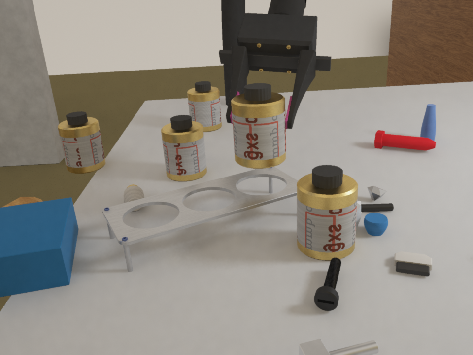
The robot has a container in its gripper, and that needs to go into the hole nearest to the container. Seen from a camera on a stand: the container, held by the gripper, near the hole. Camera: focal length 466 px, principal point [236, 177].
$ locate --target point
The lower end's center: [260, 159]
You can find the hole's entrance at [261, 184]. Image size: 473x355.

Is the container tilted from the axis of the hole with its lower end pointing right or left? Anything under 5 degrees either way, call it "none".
none
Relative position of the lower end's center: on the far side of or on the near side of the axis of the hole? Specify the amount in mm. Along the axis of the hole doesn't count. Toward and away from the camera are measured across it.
Unclear from this view: somewhere between 5 mm to the near side and 6 mm to the far side. A closer look or another angle would help.
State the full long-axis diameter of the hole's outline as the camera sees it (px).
51 px
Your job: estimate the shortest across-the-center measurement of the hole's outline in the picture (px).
21 px
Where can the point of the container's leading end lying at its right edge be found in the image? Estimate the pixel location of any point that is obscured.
[284, 158]
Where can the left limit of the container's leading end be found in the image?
[236, 160]
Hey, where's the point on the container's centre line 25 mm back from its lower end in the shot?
[259, 137]
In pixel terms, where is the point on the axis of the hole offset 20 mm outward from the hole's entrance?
[260, 167]
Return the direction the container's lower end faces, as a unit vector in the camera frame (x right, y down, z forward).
[0.06, 0.91, 0.40]
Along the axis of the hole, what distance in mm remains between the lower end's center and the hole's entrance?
29 mm
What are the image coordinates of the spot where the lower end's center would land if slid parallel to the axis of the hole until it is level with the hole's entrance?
[261, 184]
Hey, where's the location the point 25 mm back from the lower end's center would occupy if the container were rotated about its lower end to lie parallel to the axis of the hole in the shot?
[259, 137]
